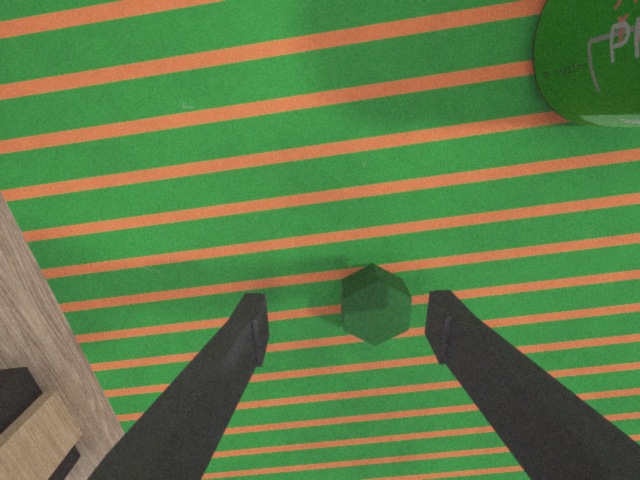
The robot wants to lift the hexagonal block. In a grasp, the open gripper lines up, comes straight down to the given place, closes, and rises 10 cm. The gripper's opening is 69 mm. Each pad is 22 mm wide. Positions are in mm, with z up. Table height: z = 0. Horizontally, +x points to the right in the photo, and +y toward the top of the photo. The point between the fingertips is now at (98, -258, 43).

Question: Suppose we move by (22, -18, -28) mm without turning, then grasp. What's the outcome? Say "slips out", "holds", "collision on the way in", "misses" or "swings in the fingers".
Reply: holds

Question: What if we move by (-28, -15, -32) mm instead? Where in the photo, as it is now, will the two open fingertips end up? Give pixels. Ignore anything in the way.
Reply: (227, 304) and (353, 302)

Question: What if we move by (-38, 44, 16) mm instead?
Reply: (139, 233) and (345, 230)

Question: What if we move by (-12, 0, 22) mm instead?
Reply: (225, 350) and (413, 347)

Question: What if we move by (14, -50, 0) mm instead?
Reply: (302, 399) and (442, 397)

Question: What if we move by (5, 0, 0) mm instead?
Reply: (280, 314) and (439, 312)

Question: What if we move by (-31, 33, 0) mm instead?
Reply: (184, 244) and (357, 241)
